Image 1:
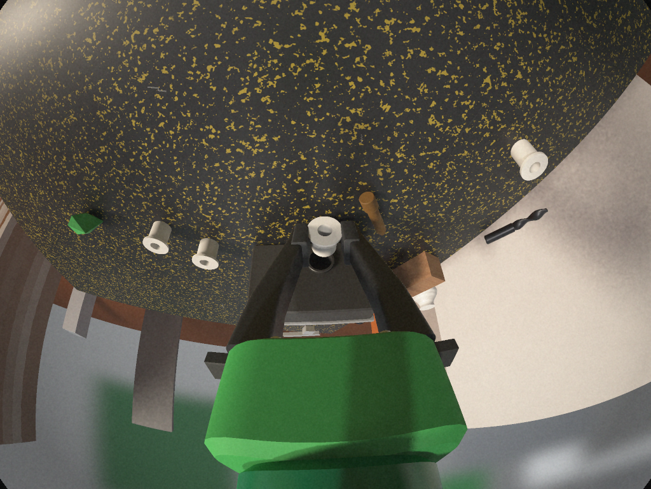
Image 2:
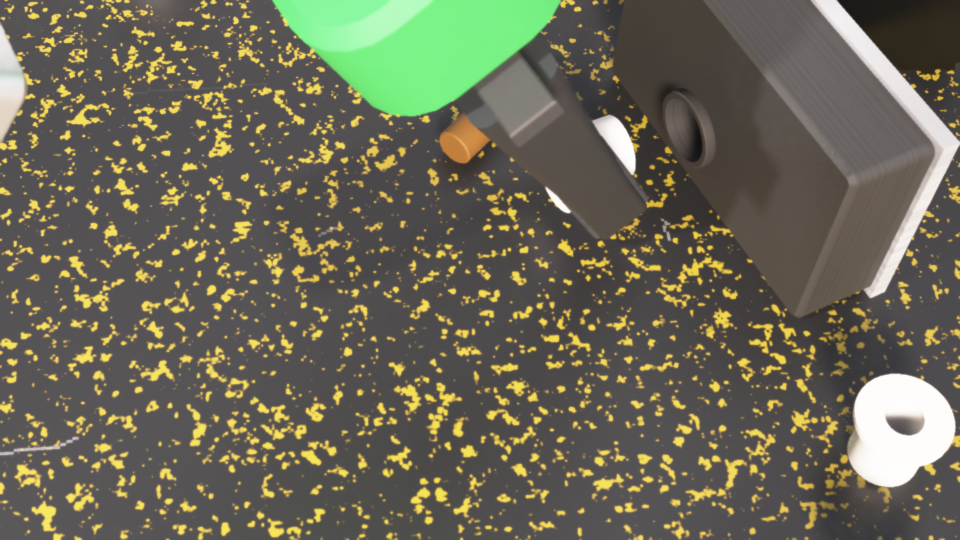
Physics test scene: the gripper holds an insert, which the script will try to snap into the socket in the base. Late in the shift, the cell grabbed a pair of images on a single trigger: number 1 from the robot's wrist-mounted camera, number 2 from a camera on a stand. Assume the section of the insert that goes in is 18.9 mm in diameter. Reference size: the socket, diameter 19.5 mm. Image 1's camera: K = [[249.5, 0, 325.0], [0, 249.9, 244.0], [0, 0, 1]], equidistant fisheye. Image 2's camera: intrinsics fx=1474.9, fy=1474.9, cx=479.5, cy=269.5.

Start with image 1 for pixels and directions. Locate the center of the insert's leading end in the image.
(323, 246)
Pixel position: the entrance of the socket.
(320, 259)
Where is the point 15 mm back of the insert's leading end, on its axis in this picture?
(324, 234)
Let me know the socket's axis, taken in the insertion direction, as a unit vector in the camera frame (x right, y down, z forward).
[-0.01, 0.56, 0.83]
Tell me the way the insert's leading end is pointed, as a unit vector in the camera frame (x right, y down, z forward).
[-0.03, 0.56, 0.83]
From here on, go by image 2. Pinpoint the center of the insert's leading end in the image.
(618, 146)
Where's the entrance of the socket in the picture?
(683, 130)
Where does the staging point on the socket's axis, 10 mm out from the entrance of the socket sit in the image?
(654, 141)
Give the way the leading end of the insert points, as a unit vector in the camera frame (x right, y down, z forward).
[0.90, -0.34, 0.28]
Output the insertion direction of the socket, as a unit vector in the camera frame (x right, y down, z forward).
[0.89, -0.36, 0.30]
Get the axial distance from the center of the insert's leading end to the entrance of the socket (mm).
20.3
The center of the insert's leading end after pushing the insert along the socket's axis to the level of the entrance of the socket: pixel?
(678, 123)
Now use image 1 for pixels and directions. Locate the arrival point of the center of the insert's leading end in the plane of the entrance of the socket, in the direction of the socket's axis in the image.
(323, 259)
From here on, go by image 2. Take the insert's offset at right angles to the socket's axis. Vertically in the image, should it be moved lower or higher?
Lower
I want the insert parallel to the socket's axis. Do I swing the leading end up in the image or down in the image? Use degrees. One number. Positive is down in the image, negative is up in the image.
-1
